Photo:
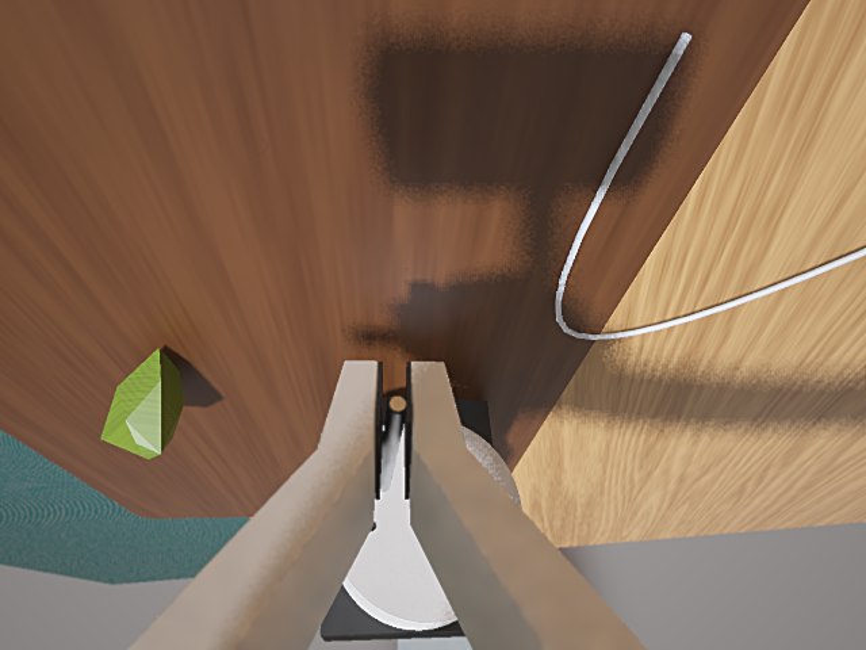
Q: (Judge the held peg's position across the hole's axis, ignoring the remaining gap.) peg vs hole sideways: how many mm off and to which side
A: 2.0 mm, right
